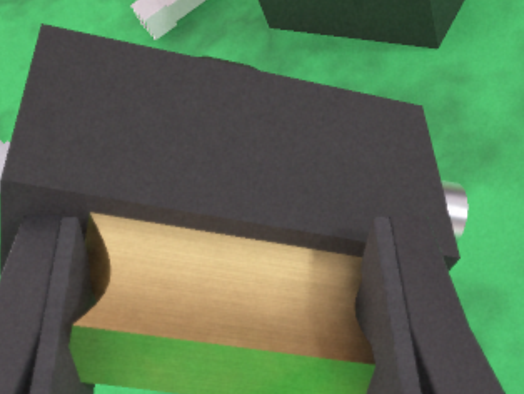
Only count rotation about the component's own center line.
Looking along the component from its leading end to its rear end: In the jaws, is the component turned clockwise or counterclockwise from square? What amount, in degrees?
15° counterclockwise

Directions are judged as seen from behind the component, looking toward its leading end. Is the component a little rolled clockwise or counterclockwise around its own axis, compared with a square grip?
Clockwise
